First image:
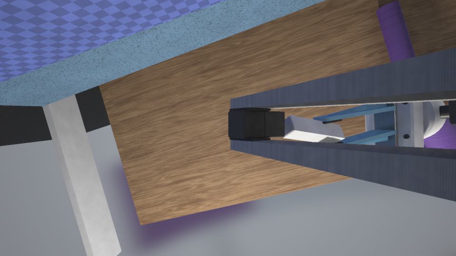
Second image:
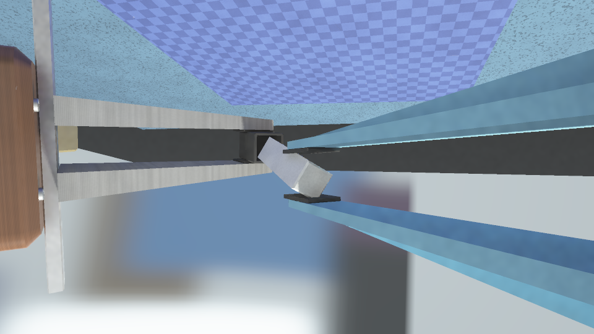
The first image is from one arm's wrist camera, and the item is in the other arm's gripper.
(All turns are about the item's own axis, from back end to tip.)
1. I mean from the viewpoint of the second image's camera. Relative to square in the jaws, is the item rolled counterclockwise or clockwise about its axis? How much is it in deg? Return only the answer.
clockwise, 29°
